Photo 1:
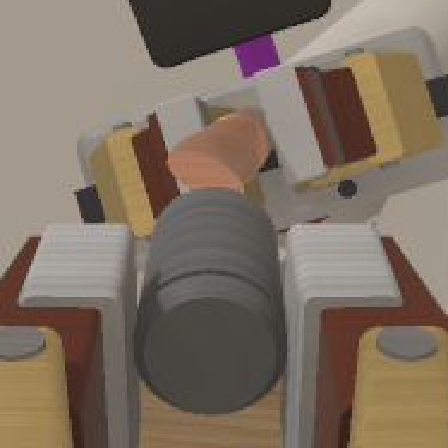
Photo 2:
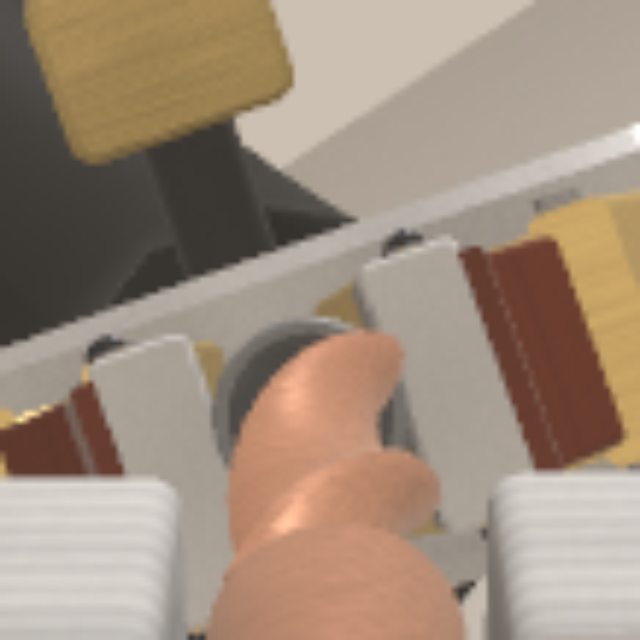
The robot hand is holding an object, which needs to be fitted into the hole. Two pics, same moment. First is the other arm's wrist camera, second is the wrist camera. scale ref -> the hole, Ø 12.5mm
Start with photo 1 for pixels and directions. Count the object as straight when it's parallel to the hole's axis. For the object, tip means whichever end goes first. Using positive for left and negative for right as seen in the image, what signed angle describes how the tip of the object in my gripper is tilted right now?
5.8°
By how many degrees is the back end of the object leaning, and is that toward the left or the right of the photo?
5.8°, toward the right.
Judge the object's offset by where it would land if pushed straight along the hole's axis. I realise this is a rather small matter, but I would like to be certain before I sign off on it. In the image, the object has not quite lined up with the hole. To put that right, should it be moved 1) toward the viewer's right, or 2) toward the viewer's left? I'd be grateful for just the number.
1
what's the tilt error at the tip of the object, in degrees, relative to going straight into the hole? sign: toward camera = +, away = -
+13.2°
